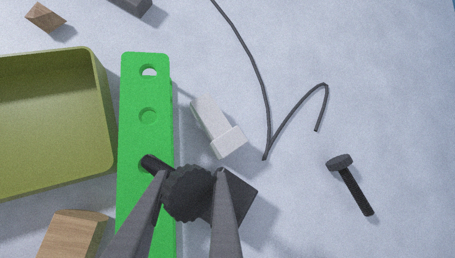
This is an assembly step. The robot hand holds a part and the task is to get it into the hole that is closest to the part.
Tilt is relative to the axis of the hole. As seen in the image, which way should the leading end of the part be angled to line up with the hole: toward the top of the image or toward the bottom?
bottom
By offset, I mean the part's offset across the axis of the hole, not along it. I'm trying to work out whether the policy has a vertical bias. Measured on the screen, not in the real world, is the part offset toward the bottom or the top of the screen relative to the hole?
Top
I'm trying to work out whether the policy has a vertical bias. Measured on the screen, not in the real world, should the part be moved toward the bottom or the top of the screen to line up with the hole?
Bottom
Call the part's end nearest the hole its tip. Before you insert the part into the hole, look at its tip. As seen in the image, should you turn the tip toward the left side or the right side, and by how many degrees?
The right side, 28 degrees
